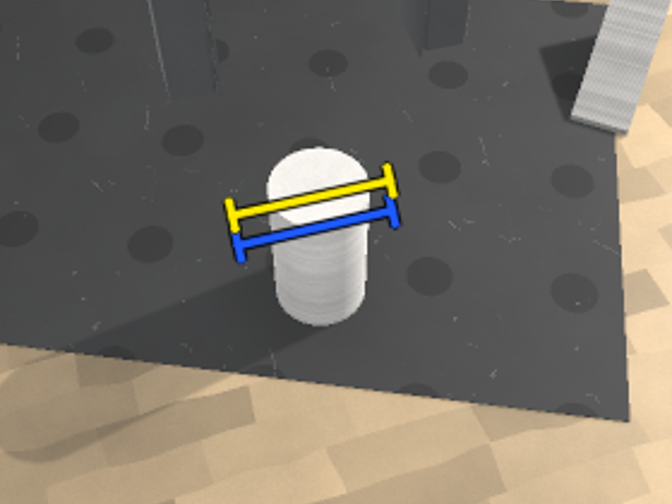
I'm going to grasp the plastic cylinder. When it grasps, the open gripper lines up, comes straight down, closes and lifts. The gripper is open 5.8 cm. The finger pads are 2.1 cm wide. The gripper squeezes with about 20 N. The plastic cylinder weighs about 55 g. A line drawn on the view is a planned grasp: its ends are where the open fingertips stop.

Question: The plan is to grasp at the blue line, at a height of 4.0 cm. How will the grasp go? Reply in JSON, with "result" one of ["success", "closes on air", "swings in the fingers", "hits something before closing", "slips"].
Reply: {"result": "success"}
